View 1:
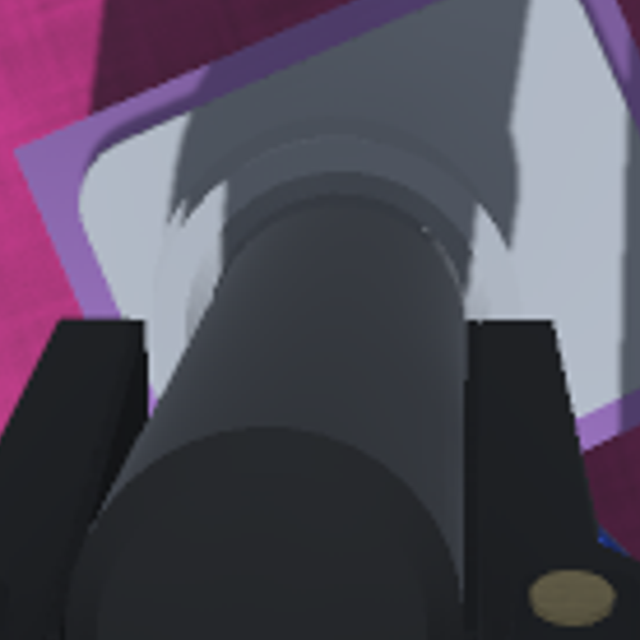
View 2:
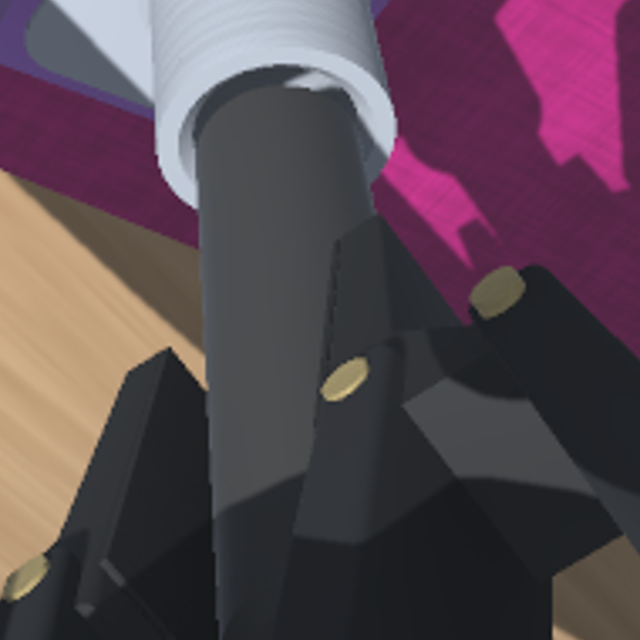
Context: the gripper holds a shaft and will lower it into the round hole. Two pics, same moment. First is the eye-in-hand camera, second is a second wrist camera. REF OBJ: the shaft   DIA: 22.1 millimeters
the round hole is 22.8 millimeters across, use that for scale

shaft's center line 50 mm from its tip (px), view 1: [301, 480]
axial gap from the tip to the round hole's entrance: 1.4 mm
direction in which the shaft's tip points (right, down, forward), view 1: [-0.04, 0.00, 1.00]
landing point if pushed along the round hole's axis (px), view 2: [276, 139]
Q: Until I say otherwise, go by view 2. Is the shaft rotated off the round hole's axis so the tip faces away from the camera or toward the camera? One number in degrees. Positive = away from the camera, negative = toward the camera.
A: +8
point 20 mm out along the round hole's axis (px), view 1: [342, 344]
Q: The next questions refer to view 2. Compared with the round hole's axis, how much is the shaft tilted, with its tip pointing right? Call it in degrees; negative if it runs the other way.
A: 0
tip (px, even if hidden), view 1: [339, 328]
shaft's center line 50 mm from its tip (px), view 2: [311, 407]
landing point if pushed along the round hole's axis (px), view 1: [338, 327]
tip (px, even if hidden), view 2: [277, 146]
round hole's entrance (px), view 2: [277, 140]
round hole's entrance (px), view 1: [338, 324]
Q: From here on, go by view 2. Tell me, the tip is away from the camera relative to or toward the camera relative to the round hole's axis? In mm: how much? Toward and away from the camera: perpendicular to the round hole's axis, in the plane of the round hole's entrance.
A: toward, 0.2 mm
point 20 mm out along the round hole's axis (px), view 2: [292, 246]
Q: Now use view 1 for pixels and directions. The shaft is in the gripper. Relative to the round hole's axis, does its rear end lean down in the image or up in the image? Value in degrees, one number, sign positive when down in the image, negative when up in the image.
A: +7
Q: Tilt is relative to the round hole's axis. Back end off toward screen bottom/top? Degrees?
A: Toward screen bottom, 7°
